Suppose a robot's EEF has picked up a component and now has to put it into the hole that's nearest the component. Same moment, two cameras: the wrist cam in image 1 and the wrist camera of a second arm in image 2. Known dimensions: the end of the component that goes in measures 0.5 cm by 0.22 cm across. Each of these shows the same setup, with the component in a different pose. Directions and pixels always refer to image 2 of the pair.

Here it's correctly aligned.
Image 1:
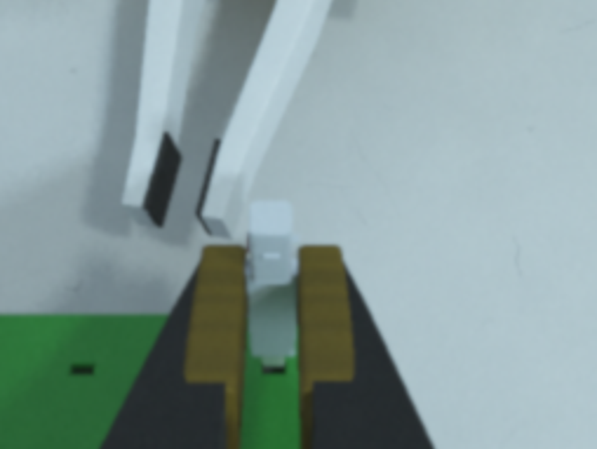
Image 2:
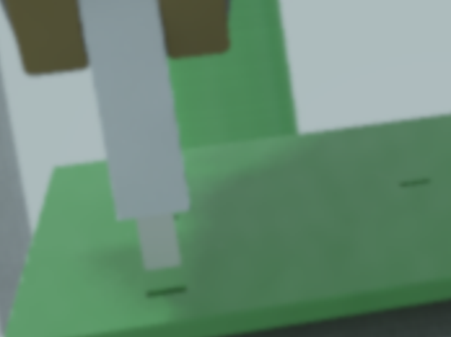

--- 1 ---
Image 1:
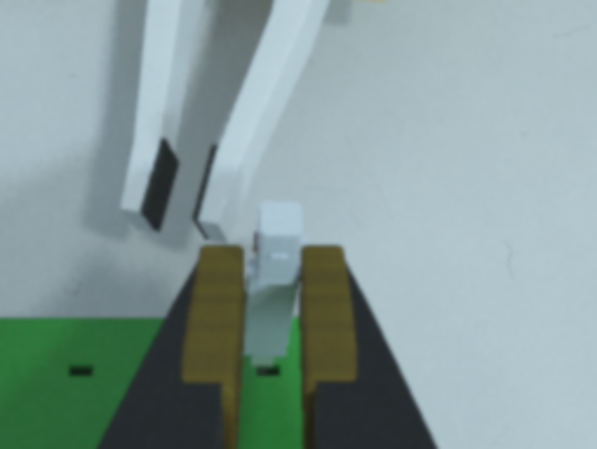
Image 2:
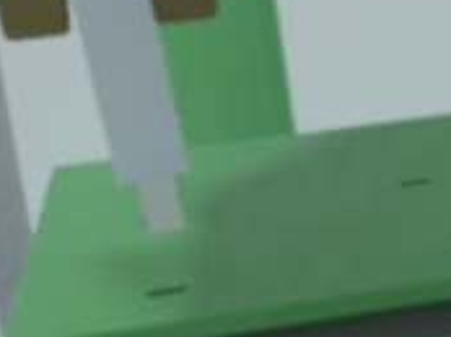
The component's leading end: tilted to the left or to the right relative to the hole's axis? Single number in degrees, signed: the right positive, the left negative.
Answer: 4.1
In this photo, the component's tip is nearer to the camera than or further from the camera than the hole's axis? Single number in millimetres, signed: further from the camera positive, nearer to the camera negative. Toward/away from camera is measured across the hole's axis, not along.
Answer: 1
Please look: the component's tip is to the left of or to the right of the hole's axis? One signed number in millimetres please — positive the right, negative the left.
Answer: 1

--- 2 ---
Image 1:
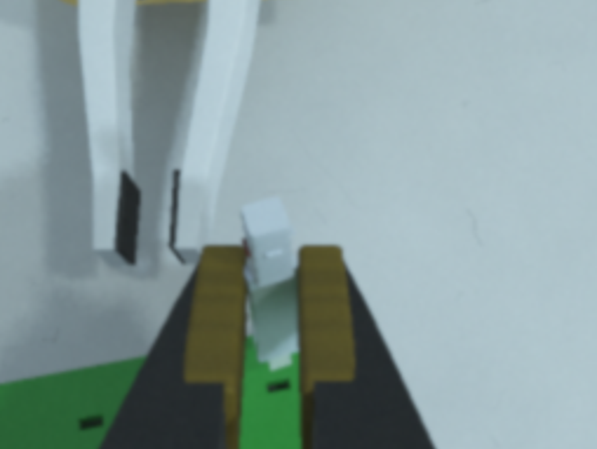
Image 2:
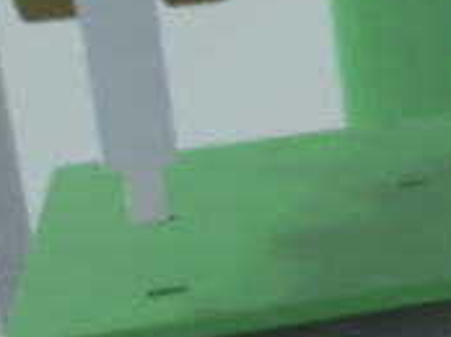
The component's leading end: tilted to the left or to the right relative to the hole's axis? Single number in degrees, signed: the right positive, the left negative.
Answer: -0.9
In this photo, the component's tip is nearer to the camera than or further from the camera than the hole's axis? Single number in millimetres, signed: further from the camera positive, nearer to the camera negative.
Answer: -1
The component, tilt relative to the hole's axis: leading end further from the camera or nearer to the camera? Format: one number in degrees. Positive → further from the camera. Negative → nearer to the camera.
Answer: 1.8
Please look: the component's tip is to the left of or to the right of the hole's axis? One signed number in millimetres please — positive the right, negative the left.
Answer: -1

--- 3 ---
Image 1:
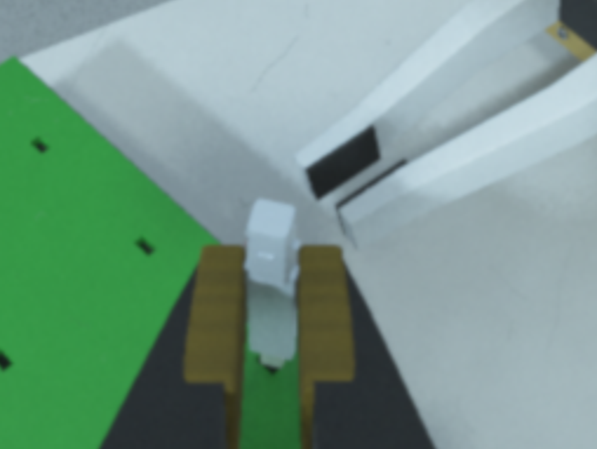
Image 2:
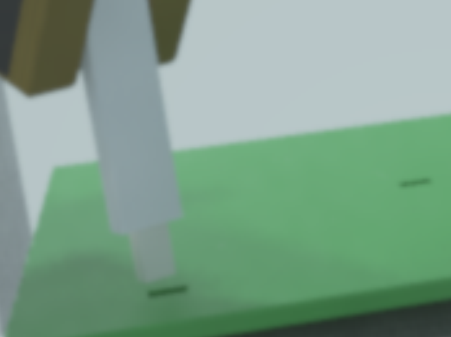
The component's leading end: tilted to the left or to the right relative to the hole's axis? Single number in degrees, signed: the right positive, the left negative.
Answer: 0.3
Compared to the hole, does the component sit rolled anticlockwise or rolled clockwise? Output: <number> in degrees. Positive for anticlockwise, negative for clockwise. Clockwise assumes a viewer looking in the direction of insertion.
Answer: 30.9
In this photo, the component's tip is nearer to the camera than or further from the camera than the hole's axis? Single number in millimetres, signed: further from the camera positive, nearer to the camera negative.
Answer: 0
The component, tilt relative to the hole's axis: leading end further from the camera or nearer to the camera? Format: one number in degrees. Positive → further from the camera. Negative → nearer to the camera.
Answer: 0.0
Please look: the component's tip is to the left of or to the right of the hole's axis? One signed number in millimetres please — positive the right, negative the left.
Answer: -1

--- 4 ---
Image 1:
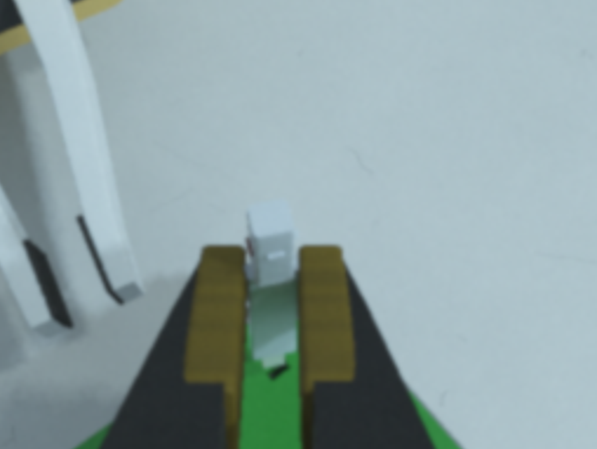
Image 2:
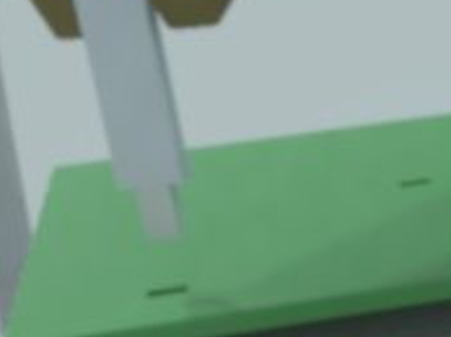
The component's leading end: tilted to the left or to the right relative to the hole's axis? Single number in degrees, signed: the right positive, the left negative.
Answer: 2.9
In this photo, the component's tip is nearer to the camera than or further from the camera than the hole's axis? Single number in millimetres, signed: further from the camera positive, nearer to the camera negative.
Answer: 0
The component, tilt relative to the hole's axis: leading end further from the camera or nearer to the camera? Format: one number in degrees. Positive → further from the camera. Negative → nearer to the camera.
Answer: 0.0
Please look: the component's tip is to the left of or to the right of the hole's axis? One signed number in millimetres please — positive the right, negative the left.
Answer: 1

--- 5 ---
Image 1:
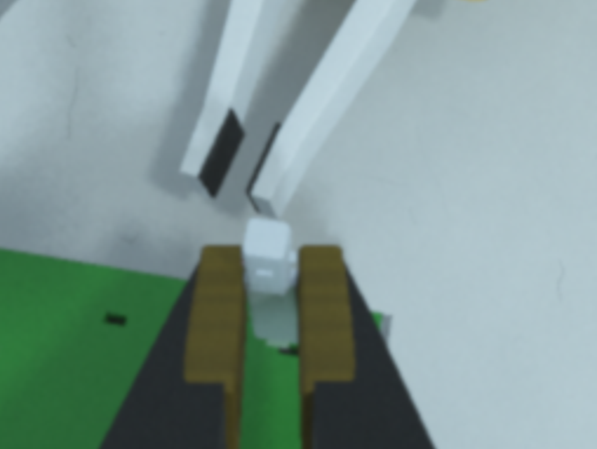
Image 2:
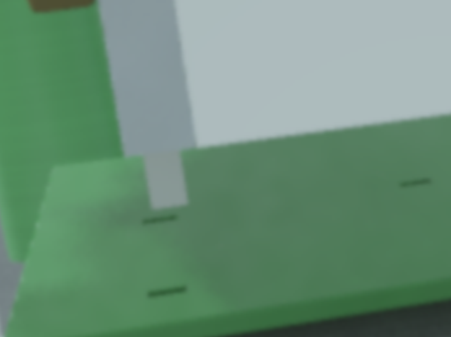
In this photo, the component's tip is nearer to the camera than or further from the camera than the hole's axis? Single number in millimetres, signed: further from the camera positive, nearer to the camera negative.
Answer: 3
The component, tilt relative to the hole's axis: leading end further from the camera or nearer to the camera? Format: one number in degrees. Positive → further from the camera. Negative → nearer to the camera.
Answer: -5.8
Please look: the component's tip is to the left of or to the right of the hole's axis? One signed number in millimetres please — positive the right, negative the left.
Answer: 2
